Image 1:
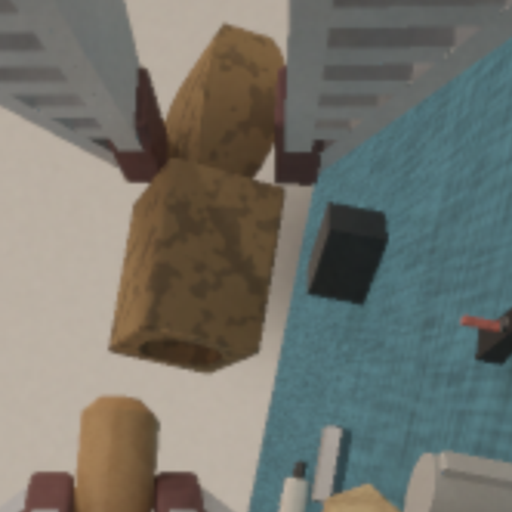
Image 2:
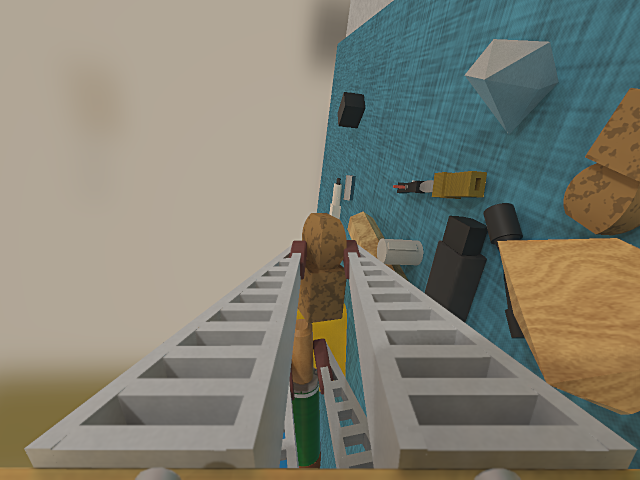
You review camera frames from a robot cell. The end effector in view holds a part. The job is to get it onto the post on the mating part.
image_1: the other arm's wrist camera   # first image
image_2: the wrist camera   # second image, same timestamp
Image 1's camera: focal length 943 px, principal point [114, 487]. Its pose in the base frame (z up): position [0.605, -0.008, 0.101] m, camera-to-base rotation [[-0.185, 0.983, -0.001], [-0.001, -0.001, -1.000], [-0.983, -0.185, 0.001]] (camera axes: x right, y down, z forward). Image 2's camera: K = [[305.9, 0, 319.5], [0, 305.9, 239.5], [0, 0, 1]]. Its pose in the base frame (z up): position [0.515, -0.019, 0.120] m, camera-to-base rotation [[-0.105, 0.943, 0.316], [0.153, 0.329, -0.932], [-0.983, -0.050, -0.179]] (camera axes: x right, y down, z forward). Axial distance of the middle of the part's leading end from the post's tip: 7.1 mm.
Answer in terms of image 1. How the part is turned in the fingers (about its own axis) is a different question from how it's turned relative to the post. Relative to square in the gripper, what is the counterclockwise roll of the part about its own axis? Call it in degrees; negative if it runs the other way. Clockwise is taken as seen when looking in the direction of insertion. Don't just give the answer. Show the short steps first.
Across its leading end, its midline runs from [122, 340] to [234, 365]
Square in the fingers, that would run from [121, 345] to [237, 361]
So it's rolled about 23° counterclockwise
Answer: 23

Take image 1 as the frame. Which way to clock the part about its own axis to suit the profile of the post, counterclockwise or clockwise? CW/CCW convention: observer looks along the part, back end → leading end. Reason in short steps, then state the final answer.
Across its leading end, its midline runs from [122, 340] to [234, 365]
Matched to the post, that would run from [121, 345] to [237, 361]
So it's rolled about 23° counterclockwise
Answer: Clockwise

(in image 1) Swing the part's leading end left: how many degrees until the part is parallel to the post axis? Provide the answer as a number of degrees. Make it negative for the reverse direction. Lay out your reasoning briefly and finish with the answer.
Leading end at [179, 353]
30 mm back along its center line: [216, 136]
If it were straight, that would be at [195, 136]
The difference has a component of 20.0 px right
At about 7.36 px/mm, that's 20.0 / 7.36 = 2.7 mm
Its back end leans asin(2.7 / 30) = 5° that way, so its leading end points left
Answer: -5

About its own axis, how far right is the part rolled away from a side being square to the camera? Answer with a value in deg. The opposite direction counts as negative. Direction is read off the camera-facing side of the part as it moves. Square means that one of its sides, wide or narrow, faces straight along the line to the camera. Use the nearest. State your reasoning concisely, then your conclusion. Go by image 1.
Across its leading end, its midline runs from [122, 340] to [234, 365]
Square to the camera, that would run from [121, 343] to [237, 362]
So it's rolled about 16° right
Answer: 16
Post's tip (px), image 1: [122, 403]
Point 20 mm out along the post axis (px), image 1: [134, 257]
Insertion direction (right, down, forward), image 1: [-0.08, 0.99, -0.09]
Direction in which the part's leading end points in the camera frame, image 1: [-0.17, 0.98, -0.06]
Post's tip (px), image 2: [300, 324]
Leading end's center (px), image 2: [316, 309]
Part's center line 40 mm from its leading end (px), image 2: [324, 219]
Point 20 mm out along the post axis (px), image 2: [299, 282]
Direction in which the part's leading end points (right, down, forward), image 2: [-0.08, 0.96, 0.26]
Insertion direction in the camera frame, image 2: [0.01, 0.97, 0.24]
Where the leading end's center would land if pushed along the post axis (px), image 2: [317, 324]
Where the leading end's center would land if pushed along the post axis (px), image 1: [175, 405]

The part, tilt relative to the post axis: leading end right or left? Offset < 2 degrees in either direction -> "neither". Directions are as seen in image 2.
Left

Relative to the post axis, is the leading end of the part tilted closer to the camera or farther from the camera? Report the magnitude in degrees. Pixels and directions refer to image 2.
Farther, 1 degree
